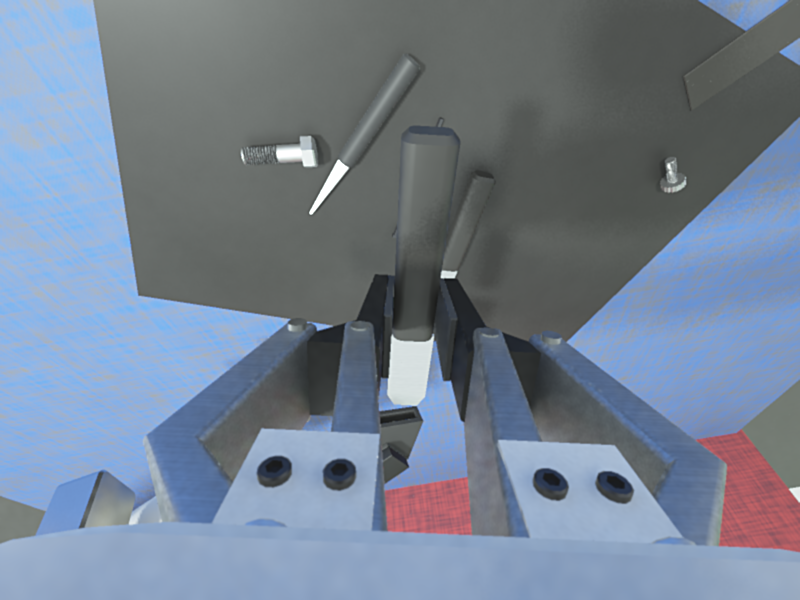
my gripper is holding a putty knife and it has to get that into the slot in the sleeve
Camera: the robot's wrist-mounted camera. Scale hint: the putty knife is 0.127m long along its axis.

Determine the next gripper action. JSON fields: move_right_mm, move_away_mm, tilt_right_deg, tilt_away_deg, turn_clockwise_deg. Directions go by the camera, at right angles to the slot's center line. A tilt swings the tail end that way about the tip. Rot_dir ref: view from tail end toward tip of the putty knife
{"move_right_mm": -2.2, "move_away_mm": -0.1, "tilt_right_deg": 8, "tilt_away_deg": 8, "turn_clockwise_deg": -20}

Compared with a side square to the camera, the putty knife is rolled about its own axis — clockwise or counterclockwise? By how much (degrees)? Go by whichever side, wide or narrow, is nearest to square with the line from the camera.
Counterclockwise, 3.9 degrees

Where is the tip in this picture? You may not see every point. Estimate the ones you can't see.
(405, 404)

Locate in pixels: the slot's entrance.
(396, 416)

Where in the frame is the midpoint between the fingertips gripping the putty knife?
(414, 301)

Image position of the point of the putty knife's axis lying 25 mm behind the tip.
(408, 371)

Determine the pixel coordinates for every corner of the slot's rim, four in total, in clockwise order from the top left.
(376, 416), (413, 410), (416, 417), (378, 423)

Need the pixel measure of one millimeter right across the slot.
2.0

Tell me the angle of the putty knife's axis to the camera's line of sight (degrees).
34.6 degrees

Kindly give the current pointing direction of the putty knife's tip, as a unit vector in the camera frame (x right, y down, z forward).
[-0.05, 0.77, 0.64]

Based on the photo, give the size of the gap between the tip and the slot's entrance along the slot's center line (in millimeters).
10.7 mm

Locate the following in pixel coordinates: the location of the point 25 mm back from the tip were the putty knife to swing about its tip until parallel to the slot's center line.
(417, 368)

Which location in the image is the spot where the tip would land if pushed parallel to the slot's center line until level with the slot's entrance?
(400, 418)
